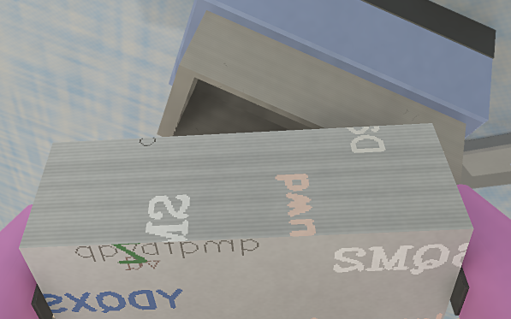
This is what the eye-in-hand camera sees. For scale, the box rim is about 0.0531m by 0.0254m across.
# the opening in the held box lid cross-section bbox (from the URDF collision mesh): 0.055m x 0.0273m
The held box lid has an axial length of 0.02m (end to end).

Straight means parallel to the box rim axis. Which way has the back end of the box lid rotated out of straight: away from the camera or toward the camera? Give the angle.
Toward the camera, 14°
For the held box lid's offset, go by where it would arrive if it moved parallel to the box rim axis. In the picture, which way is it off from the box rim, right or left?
left
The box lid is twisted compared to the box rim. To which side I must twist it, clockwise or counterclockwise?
Clockwise
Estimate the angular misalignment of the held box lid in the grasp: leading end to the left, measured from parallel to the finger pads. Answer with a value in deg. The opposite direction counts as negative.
0
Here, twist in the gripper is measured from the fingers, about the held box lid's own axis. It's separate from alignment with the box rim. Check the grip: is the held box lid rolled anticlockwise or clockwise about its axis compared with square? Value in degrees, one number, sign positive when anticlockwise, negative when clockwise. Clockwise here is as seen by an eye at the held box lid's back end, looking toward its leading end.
0
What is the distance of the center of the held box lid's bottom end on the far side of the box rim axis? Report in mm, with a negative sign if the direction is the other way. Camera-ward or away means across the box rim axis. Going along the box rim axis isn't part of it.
-3
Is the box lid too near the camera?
Yes
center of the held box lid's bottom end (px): [244, 197]
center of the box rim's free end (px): [295, 158]
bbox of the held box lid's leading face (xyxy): [53, 121, 431, 257]
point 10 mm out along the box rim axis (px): [281, 203]
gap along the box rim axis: 13 mm
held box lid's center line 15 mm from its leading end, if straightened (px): [217, 276]
